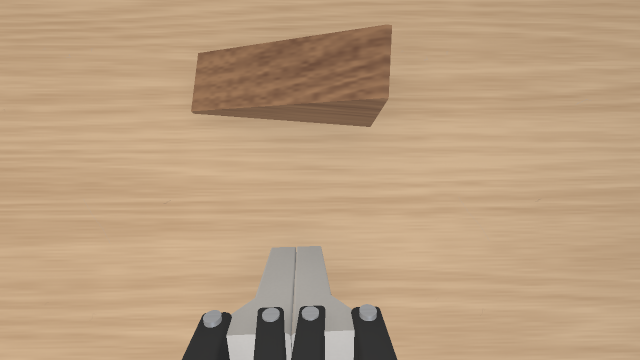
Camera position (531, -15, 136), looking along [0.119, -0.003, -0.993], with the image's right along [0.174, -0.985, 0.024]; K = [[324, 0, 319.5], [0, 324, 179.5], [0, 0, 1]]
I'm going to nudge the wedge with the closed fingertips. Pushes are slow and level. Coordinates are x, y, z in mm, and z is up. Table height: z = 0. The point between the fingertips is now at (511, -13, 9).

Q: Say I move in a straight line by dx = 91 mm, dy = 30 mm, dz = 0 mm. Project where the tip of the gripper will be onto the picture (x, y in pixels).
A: (266, 36)

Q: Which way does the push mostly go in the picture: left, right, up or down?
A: up

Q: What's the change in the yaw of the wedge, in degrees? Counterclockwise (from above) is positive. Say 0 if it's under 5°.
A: -56
